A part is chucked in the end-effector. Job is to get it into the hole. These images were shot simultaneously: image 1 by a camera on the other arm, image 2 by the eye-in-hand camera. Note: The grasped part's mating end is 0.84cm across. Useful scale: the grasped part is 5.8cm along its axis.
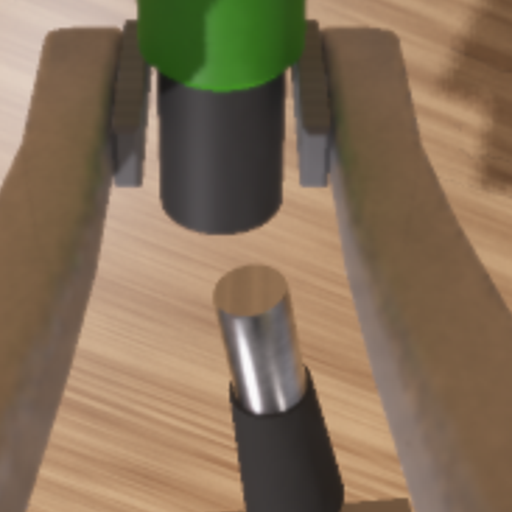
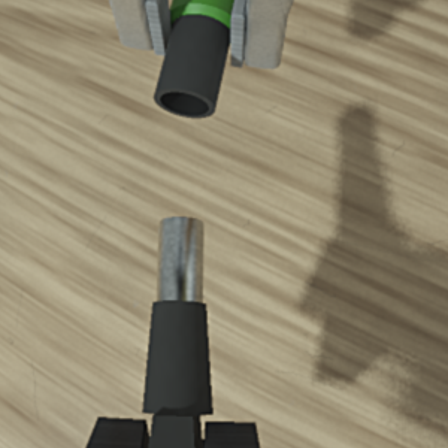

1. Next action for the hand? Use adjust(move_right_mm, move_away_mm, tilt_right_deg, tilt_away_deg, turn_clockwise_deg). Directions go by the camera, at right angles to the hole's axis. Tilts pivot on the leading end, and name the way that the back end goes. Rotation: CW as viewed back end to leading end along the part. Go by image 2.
adjust(-4.3, -7.9, -10, 1, 0)
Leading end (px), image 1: (249, 289)
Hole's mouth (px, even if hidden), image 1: (221, 195)
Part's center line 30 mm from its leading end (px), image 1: (288, 470)
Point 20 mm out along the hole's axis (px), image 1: (221, 348)
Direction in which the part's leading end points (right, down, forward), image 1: [-0.17, -0.81, -0.55]
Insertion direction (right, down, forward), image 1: [0.00, -0.83, -0.55]
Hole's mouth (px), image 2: (184, 104)
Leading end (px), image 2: (181, 222)
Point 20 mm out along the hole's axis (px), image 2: (160, 207)
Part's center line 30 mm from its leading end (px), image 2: (178, 387)
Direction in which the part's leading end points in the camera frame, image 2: [0.00, -0.94, 0.34]
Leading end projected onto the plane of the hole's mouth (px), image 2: (202, 126)
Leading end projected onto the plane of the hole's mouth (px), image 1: (252, 143)
